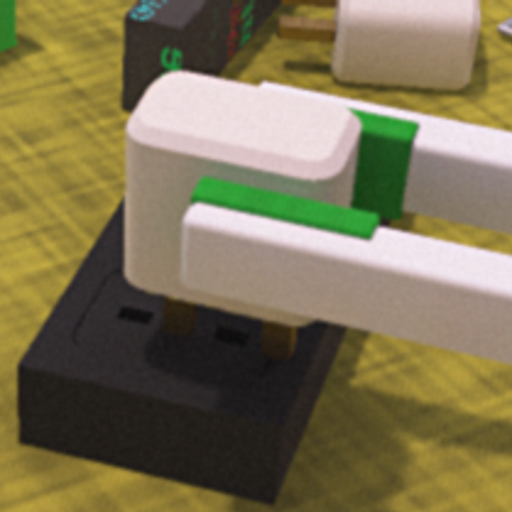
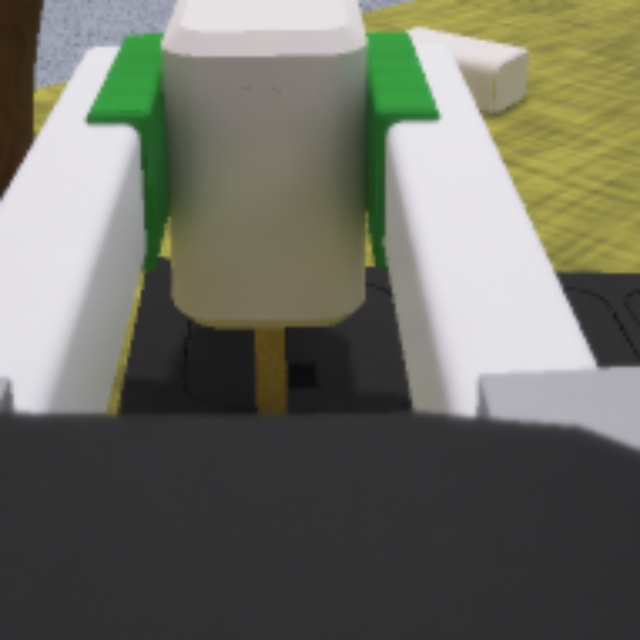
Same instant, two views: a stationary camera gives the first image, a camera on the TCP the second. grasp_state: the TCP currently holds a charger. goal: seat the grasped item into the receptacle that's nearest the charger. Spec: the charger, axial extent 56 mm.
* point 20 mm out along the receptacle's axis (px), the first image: (188, 246)
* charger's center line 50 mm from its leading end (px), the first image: (242, 142)
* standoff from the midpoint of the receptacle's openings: 1.2 mm
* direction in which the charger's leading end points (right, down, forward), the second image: [0.00, 0.96, 0.27]
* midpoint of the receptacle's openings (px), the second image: (297, 339)
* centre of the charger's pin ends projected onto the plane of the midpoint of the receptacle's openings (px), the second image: (272, 374)
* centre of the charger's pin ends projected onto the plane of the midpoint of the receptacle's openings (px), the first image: (227, 346)
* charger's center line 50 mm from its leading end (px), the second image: (266, 40)
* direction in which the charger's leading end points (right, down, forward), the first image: [-0.01, 0.66, 0.75]

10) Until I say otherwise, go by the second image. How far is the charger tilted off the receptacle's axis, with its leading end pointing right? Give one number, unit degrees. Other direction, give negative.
4

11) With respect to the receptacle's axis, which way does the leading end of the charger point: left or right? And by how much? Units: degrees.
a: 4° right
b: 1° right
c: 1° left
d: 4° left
a
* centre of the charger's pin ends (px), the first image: (227, 341)
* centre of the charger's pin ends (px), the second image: (272, 367)

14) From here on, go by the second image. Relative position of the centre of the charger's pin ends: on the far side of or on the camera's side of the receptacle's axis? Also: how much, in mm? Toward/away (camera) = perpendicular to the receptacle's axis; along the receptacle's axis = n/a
camera's side, 11.5 mm
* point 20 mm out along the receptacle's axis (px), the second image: (305, 222)

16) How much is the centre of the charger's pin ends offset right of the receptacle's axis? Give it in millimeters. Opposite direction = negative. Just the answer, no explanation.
-3.5

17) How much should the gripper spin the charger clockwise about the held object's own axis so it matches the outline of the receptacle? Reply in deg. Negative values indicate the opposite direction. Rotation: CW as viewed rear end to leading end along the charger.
-1

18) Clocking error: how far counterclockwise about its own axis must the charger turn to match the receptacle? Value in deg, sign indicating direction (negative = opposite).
1
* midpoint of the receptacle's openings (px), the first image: (182, 324)
